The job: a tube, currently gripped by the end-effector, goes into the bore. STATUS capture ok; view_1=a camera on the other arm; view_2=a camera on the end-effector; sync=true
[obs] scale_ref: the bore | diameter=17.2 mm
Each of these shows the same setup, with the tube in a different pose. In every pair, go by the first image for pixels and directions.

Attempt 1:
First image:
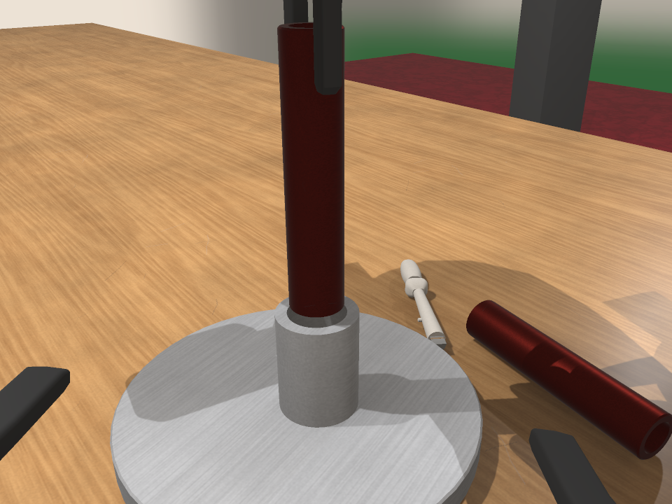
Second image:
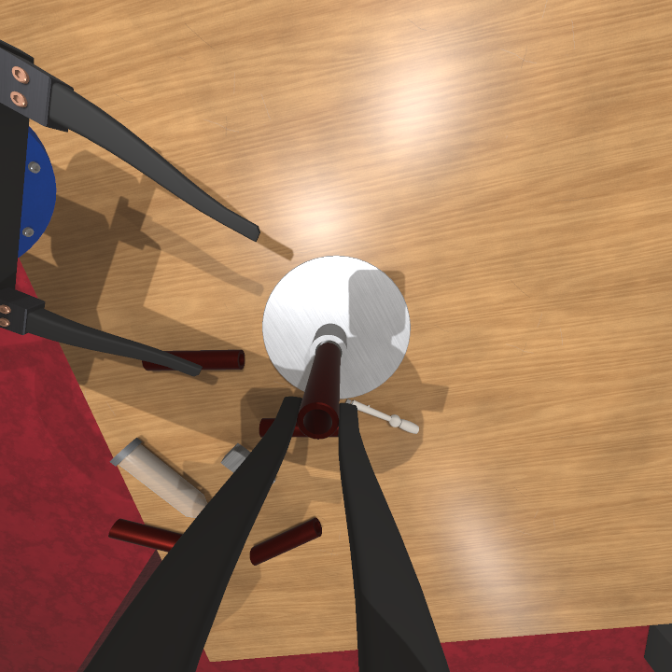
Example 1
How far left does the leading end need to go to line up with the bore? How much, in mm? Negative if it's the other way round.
0
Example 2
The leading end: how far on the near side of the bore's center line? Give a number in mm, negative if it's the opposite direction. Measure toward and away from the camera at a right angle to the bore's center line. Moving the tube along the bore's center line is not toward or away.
0
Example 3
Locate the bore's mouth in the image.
(317, 311)
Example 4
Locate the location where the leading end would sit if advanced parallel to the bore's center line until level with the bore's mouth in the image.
(317, 311)

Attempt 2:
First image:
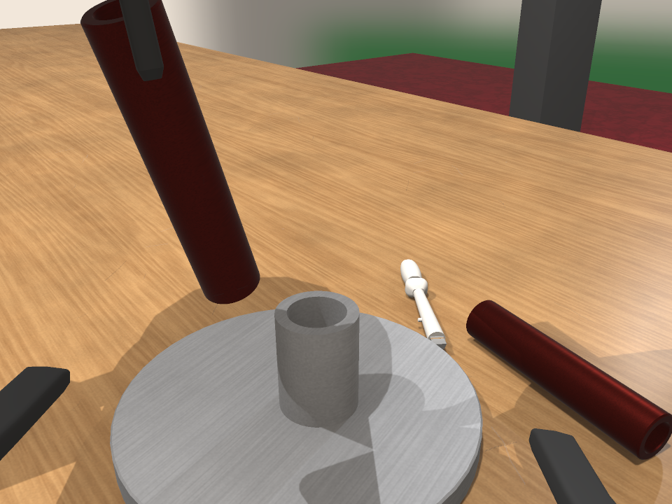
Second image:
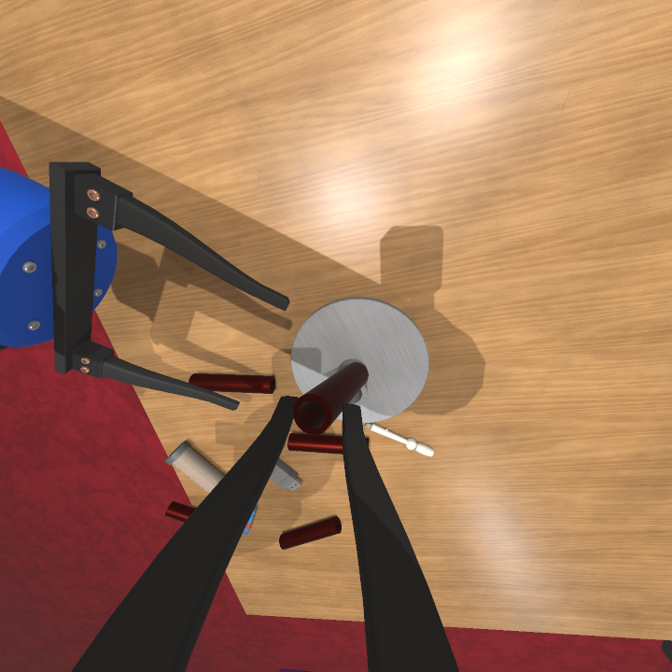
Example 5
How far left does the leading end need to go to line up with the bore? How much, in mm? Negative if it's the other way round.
-23
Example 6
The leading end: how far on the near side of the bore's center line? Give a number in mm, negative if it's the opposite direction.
4
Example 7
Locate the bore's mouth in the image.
(317, 311)
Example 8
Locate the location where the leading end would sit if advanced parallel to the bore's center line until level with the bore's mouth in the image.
(235, 323)
